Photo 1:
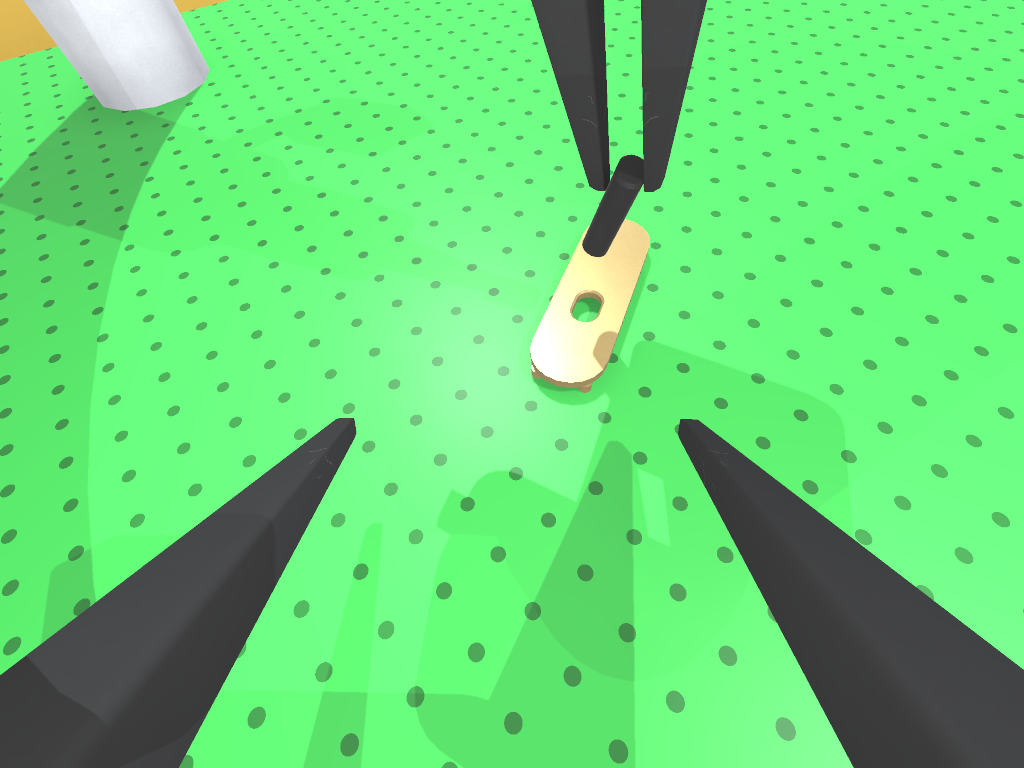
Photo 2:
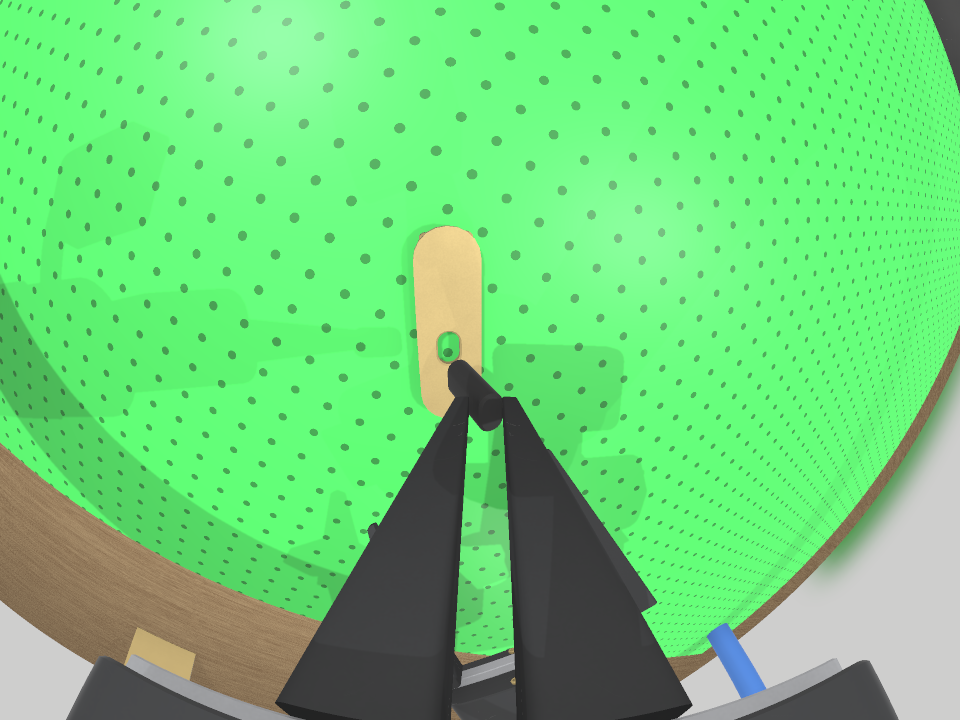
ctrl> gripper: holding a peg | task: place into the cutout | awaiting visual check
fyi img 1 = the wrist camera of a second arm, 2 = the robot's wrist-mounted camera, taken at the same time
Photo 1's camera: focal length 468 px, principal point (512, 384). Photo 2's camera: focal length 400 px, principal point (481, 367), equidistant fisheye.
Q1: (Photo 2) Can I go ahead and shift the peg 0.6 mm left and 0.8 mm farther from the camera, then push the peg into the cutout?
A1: Not yet. Tilt the peg's rear end 15 degrees left and 4 degrees closer to the camera, pivoting on its leading end. Then make that move, and guide it straight in.
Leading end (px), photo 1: (596, 243)
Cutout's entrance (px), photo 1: (587, 305)
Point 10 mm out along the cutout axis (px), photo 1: (589, 287)
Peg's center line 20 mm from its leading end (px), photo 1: (618, 197)
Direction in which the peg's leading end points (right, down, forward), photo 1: [-0.18, 0.43, 0.88]
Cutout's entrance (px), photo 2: (449, 348)
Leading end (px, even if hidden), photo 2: (457, 375)
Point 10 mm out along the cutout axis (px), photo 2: (451, 357)
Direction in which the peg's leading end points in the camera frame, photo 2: [-0.42, -0.40, 0.81]
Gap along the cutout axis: 30.8 mm
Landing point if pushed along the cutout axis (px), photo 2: (449, 347)
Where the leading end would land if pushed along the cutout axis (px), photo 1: (588, 304)
